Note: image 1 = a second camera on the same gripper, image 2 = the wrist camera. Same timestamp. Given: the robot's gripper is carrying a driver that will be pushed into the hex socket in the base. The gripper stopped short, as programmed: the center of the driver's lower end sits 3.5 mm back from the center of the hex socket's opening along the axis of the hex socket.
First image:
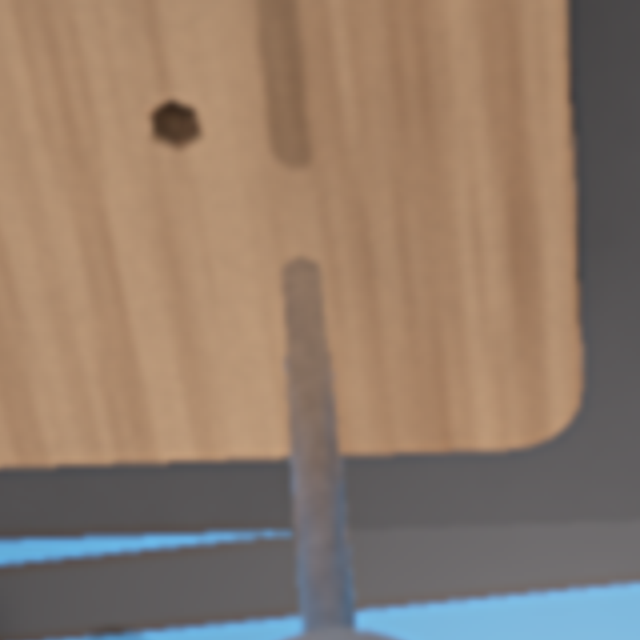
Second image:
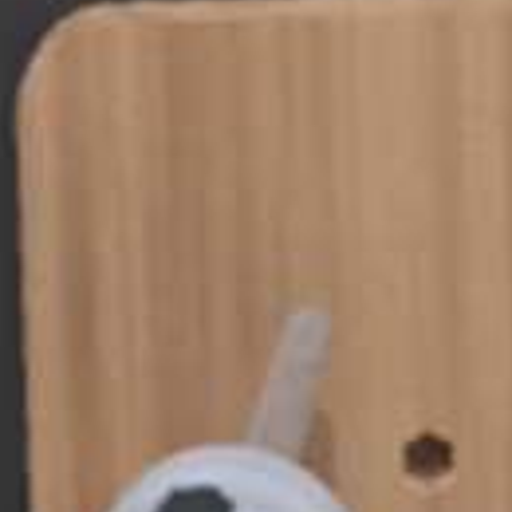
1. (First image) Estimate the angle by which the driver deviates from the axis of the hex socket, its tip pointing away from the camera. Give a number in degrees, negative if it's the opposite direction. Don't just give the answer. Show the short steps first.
If it were straight, the driver would be seen about 37° from end-on
It's seen about 35° from end-on
Its back end leans 37 - 35 = 2° nearer to the camera, so its tip points further from the camera
Answer: 2
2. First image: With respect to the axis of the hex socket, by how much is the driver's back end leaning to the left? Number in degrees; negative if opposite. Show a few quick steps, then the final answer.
Tip at (301, 272)
30 mm back along its center line: (323, 561)
If it were straight, that would be at (259, 567)
The difference has a component of 61.5 px to the right
At about 16.61 px/mm, that's 61.5 / 16.61 = 3.7 mm
Its back end leans asin(3.7 / 30) = 7° that way, so its tip points to the left
Answer: -7
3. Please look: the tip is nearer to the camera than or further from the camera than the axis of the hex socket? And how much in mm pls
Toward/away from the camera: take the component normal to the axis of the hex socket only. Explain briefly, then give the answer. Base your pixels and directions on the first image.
The first image: tip at (301, 272), hex socket at (174, 124)
The second image: tip at (310, 326), hex socket at (428, 461)
Let g be the gap along the axis, d the offset away from the first image's camera, and s the offset to the right in the first image
s ≈ 10.4 mm
In the first image it looks 7.8 mm out along the axis: 0.55 g + 0.83 d - 0.05 s = 7.8
In the second image it looks -10.1 mm out along the axis: 0.33 g - 0.81 d - 0.48 s = -10.1
Solving: g = 3.5 mm, d = 7.7 mm
Answer: Further, 7.7 mm
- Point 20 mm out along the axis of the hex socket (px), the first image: (133, 300)
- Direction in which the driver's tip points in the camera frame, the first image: [-0.09, -0.66, 0.74]
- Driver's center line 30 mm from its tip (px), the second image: (260, 489)
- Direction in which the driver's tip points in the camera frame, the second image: [0.14, 0.01, 0.99]
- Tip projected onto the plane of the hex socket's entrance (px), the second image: (307, 311)
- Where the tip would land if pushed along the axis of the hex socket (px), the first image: (305, 243)
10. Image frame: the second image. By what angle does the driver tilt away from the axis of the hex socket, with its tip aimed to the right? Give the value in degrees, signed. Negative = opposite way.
7
